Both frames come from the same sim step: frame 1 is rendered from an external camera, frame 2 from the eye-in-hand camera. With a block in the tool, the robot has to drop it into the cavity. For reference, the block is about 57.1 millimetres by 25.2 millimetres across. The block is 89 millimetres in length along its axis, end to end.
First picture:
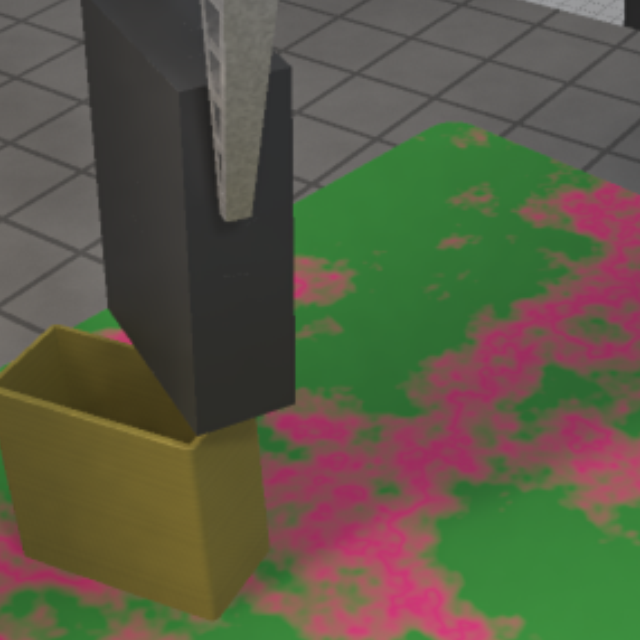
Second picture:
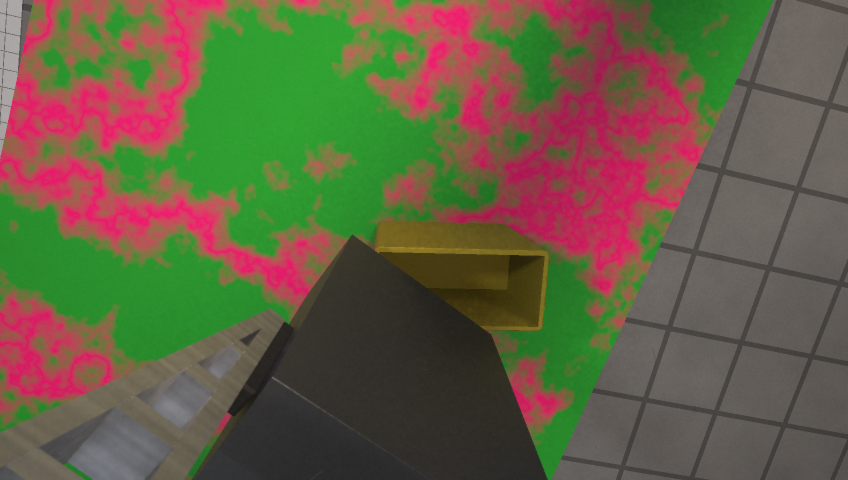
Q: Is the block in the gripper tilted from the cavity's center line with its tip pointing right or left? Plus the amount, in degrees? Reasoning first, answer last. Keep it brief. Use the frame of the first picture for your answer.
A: Tip at (198, 354)
50 mm back along its center line: (189, 181)
If it were straight, that would be at (175, 182)
The difference has a component of 13.4 px right
At about 4.39 px/mm, that's 13.4 / 4.39 = 3.1 mm
Its tail end leans asin(3.1 / 50) = 4° that way, so its tip points left
=> left, 4 degrees
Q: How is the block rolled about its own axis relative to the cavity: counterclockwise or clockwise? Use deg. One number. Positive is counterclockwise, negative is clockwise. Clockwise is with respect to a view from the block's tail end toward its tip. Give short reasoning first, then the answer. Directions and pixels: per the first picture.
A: Across its tip, its midline runs from (150, 369) to (244, 340)
Matched to the cavity, that would run from (170, 383) to (224, 328)
So it's rolled about 35° clockwise
=> -35
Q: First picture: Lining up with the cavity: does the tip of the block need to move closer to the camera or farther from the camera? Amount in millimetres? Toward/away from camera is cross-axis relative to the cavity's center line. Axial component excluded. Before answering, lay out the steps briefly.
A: The first picture: tip at (198, 354), cavity at (119, 382)
The second picture: tip at (400, 314), cavity at (460, 290)
Let g be the gap along the axis, d the offset away from the first picture's camera, and s the offset to the right in the first picture
s ≈ 20.3 mm
In the first picture it looks 3.2 mm out along the axis: 0.79 g + 0.61 d - 0.02 s = 3.2
In the second picture it looks -1.8 mm out along the axis: 0.33 g + 0.93 d + 0.14 s = -1.8
Solving: g = 11.6 mm, d = -9.1 mm
=> farther, 9.1 mm
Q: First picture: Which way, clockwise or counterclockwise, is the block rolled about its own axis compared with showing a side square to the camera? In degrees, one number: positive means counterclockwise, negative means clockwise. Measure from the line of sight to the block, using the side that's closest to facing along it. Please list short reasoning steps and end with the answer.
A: Across its tip, its midline runs from (150, 369) to (244, 340)
Square to the camera, that would run from (146, 358) to (249, 351)
So it's rolled about 22° counterclockwise
=> +22
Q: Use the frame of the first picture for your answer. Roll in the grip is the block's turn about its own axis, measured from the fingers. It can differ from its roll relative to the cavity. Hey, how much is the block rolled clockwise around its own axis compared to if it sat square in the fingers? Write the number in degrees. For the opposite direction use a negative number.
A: -6
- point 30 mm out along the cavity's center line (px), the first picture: (102, 285)
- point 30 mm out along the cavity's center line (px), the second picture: (476, 320)
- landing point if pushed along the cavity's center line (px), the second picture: (399, 303)
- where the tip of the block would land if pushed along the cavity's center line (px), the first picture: (202, 391)
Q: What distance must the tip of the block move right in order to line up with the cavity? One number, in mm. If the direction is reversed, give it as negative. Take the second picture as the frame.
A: +22.2
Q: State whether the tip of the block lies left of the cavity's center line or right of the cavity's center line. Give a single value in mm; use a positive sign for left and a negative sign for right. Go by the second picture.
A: +22.2
